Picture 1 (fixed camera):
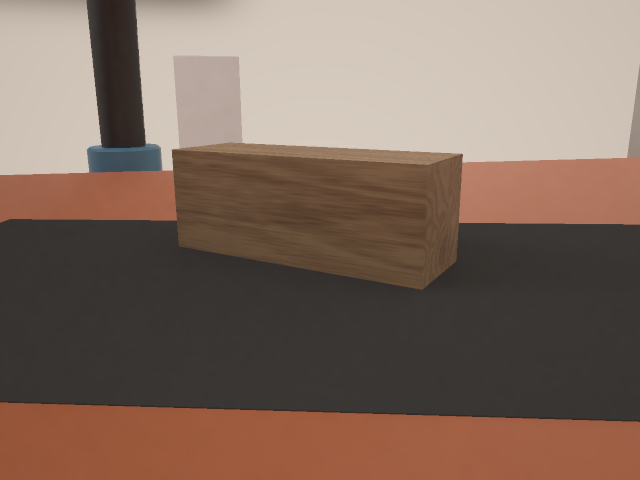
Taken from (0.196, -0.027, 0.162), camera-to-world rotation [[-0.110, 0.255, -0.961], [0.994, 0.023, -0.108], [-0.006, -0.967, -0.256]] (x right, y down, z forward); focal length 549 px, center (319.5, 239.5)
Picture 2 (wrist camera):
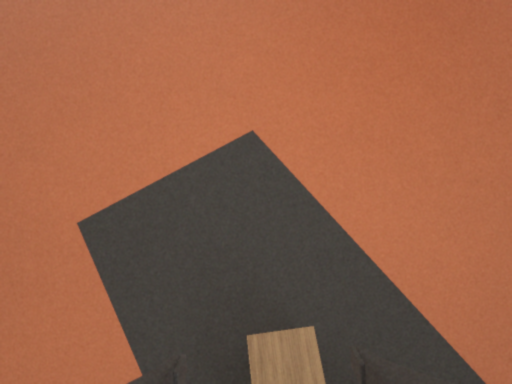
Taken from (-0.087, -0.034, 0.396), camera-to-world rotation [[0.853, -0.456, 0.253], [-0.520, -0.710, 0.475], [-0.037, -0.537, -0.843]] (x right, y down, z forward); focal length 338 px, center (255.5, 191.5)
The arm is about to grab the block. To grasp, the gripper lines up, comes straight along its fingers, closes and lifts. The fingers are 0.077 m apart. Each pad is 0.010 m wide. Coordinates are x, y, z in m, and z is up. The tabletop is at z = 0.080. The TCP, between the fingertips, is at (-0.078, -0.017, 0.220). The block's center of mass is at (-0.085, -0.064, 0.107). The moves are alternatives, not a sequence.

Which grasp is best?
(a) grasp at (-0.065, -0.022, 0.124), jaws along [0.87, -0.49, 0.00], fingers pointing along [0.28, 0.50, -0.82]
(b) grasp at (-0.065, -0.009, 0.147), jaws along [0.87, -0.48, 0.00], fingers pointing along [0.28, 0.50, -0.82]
(a)

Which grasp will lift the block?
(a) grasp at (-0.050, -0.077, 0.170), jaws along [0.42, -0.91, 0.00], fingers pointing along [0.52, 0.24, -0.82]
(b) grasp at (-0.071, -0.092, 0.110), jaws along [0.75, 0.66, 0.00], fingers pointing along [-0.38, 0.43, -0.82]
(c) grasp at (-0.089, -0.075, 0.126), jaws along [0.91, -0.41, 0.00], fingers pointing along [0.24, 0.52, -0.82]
(c)

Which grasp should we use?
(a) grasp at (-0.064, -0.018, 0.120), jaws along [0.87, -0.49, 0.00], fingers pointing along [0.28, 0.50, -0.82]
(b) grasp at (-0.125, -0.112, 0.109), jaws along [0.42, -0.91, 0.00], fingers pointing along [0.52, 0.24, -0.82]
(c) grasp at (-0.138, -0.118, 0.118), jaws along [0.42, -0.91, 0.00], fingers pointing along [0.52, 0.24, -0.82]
(a)

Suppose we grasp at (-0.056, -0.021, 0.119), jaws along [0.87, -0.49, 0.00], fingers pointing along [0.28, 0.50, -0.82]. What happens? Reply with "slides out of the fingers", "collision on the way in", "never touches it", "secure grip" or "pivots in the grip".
secure grip

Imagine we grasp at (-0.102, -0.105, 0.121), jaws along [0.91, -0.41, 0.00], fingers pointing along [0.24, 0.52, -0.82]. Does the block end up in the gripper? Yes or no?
Yes
